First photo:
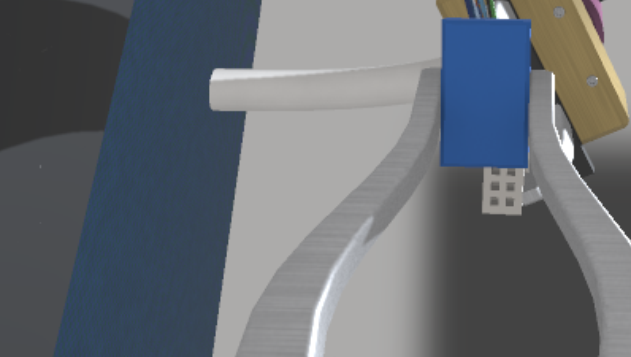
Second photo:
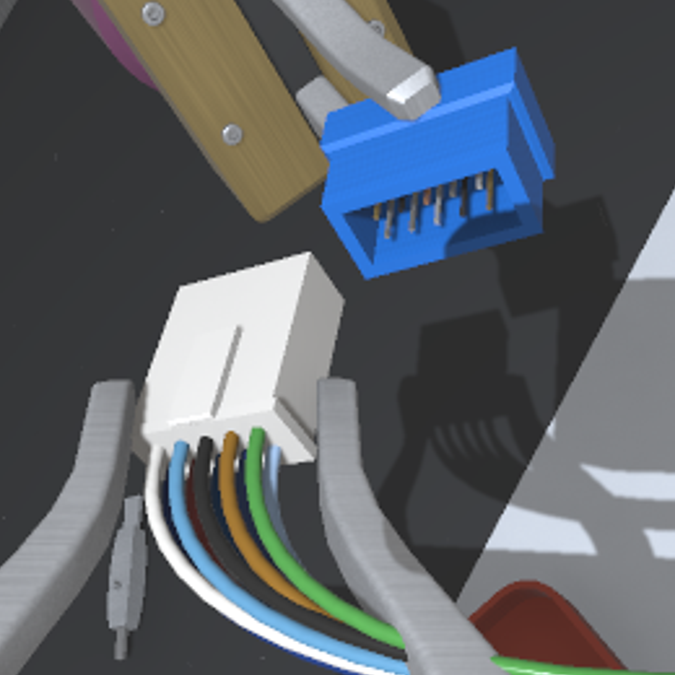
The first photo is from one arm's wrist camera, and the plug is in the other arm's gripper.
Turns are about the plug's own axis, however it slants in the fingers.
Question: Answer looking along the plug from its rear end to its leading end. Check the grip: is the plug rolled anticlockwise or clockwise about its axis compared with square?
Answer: Anticlockwise
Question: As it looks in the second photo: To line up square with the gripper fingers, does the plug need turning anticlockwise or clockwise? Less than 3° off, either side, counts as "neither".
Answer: Clockwise
